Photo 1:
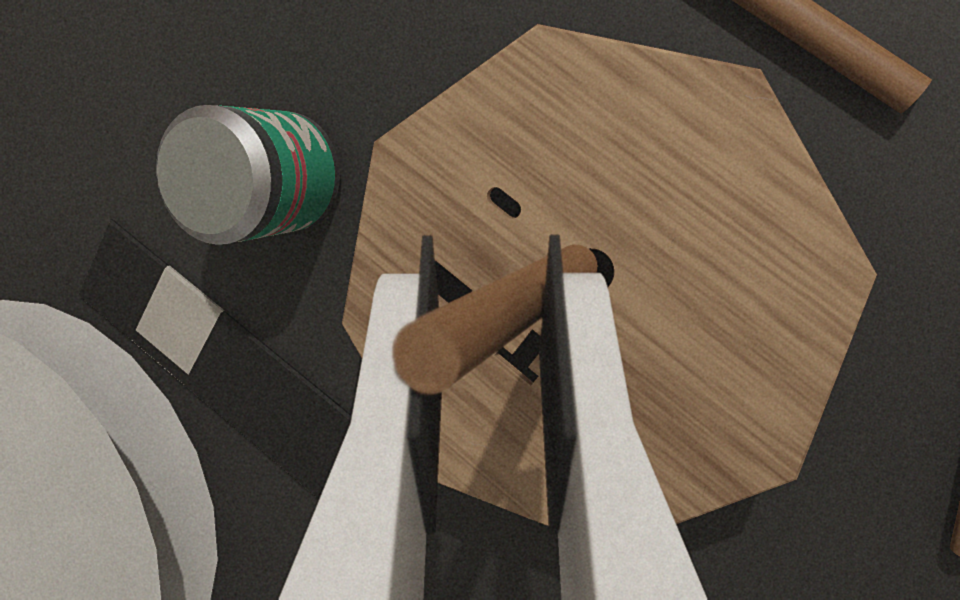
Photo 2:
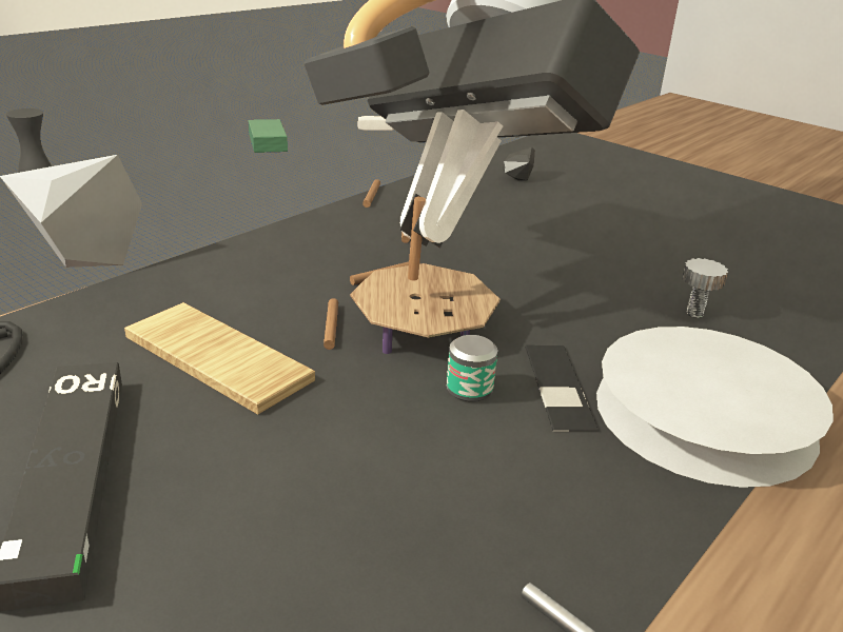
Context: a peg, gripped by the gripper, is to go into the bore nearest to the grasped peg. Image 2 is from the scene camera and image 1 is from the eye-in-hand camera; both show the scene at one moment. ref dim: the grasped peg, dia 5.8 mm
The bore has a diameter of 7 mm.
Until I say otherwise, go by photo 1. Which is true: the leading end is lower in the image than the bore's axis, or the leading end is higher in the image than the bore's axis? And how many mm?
Higher, 2.7 mm

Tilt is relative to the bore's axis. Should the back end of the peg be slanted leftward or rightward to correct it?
It should be slanted rightward.

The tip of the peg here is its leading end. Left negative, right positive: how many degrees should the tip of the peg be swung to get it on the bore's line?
-3°

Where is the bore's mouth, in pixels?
(590, 271)

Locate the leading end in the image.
(575, 265)

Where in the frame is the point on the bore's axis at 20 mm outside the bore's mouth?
(562, 297)

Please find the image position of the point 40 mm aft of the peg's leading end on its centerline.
(456, 338)

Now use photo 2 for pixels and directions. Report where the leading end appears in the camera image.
(412, 277)

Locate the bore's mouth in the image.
(415, 296)

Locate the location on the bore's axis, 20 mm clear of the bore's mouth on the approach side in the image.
(417, 263)

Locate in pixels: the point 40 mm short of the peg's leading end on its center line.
(419, 209)

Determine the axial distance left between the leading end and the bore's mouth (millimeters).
12.1 mm

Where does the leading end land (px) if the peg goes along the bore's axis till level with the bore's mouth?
(411, 297)

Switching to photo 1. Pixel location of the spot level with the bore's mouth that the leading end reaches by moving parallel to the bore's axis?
(591, 253)
